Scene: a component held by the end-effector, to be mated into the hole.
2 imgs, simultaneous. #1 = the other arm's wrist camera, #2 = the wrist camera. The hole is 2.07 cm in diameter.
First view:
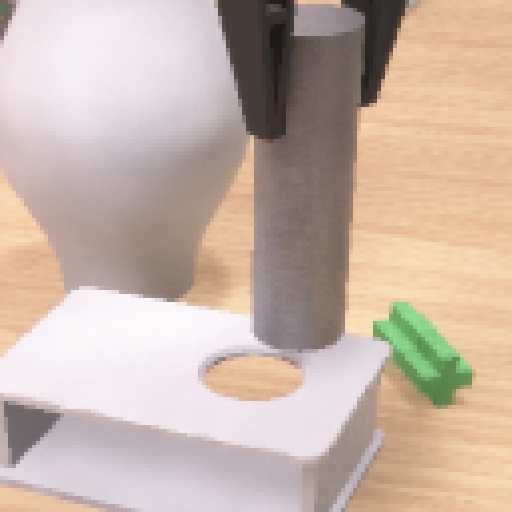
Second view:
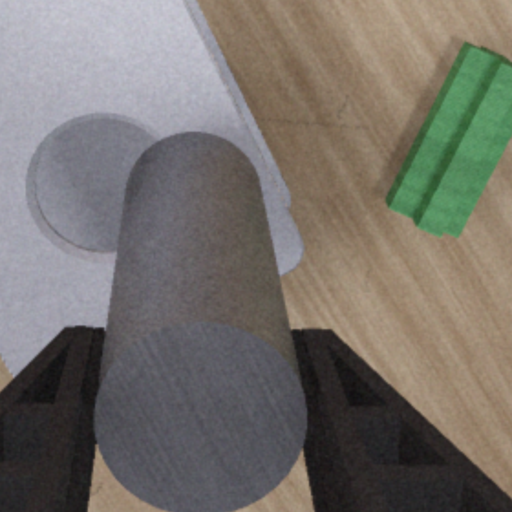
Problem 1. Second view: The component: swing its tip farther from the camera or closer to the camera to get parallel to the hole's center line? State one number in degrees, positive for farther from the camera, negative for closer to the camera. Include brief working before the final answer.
If it were straight, the component would be seen about 19° from end-on
It's seen about 19° from end-on
Its back end leans 19 - 19 = 0°
=> 0
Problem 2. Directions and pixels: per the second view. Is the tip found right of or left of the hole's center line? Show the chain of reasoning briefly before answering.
Tip at (193, 197), hole at (104, 189)
Gap along the axis ≈ 4.8 mm
Pushed straight in, it lands at (193, 186)
Its miss has a component of 87.8 px right
Scale that way ≈ 6.92 px/mm
Offset = 87.8 / 6.92 = 12.7 mm
=> Right
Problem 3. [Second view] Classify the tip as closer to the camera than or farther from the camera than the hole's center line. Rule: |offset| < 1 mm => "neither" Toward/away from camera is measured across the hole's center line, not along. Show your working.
The second view: tip at (193, 197), hole at (104, 189)
The first view: tip at (298, 329), hole at (253, 371)
Let g be the gap along the axis, d the offset away from the second view's camera, and s the offset to the right in the second view
s ≈ 12.7 mm
In the second view it looks -1.1 mm out along the axis: 0.33 g + 0.94 d - 0.11 s = -1.1
In the first view it looks 8.7 mm out along the axis: 0.87 g - 0.39 d + 0.31 s = 8.7
Solving: g = 4.9 mm, d = -1.4 mm
=> Closer
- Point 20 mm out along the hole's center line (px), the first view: (255, 281)
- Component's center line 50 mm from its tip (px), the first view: (308, 81)
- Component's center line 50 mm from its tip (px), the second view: (198, 365)
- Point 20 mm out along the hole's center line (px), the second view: (94, 239)
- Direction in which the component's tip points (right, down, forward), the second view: [-0.01, -0.22, 0.98]
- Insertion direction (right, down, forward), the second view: [-0.01, -0.22, 0.98]
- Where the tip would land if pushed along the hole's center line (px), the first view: (297, 350)
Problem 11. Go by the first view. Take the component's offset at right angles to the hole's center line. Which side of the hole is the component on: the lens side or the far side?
the far side
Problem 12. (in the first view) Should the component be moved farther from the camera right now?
No
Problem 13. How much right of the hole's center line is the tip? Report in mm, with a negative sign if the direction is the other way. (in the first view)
8.9
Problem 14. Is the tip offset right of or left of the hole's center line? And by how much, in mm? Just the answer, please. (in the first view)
Right, 8.9 mm
